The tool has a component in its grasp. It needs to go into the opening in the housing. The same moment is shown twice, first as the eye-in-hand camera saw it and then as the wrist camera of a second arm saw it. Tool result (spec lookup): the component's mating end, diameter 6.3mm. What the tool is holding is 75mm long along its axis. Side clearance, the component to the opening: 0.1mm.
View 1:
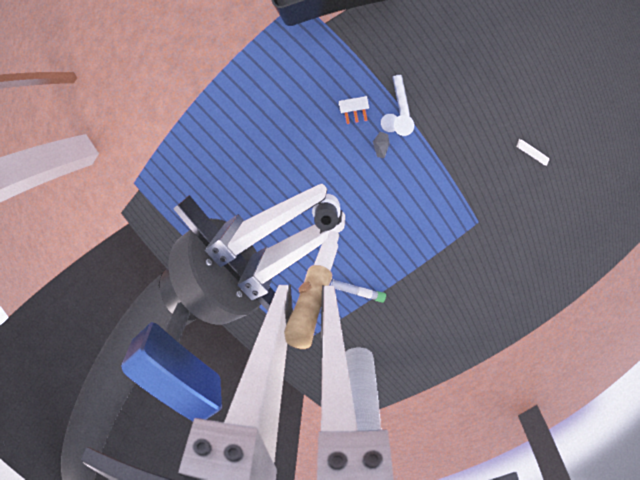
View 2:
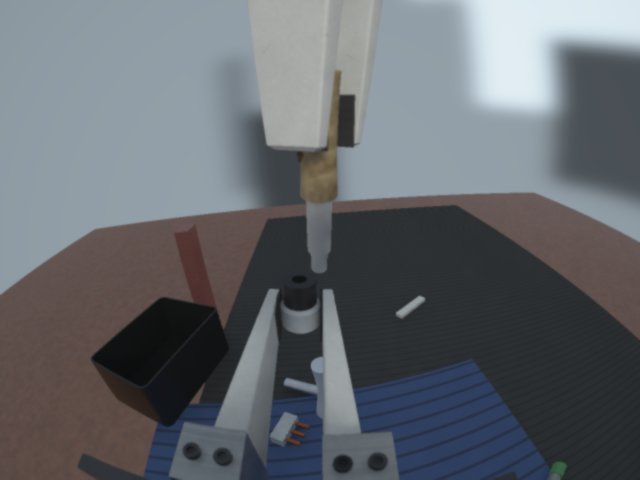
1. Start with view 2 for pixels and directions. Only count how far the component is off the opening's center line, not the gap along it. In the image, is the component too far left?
No
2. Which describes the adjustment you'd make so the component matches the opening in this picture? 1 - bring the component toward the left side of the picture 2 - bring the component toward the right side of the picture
1
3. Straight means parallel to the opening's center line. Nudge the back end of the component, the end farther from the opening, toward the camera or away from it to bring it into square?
Away from it
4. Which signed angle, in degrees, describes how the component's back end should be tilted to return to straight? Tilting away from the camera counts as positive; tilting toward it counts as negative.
+15°
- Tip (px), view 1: [333, 234]
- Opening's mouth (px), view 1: [326, 220]
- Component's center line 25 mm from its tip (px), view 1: [324, 261]
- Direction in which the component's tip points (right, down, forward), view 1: [0.24, -0.59, 0.77]
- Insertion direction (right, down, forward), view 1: [0.02, -0.48, 0.88]
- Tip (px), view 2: [319, 268]
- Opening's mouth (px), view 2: [299, 279]
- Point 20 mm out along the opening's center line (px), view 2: [297, 235]
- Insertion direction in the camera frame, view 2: [0.00, 0.92, 0.39]
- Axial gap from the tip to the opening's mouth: 5 mm
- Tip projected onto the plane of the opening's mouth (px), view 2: [319, 279]
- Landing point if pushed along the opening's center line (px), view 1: [333, 230]
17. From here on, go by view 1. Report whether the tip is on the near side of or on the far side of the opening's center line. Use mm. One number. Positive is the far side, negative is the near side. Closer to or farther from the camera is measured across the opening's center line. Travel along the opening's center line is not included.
7
